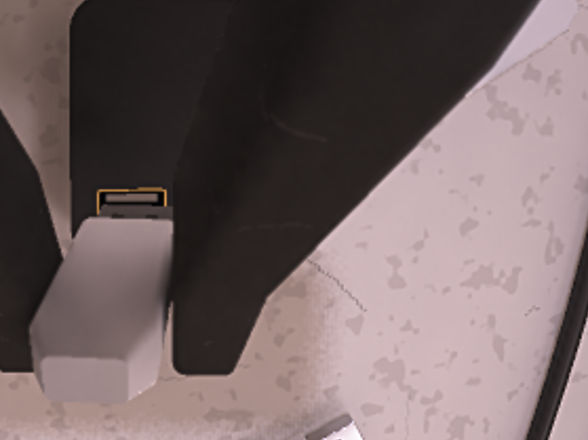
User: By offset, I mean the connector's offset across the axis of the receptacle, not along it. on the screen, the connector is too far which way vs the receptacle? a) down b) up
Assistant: b

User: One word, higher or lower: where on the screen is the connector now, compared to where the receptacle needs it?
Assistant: higher

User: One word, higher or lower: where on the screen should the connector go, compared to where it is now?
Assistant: lower

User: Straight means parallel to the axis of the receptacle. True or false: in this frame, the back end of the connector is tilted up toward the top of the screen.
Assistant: False

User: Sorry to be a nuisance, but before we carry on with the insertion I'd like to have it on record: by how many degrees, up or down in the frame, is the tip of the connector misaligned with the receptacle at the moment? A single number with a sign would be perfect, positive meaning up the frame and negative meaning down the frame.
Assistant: +5°

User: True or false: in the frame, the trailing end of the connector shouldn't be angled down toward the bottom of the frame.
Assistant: True

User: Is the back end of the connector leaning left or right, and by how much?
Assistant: Left, 10°

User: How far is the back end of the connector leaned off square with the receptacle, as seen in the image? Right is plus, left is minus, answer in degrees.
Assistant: -10°

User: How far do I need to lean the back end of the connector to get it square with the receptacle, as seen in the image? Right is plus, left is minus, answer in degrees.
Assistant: 10°
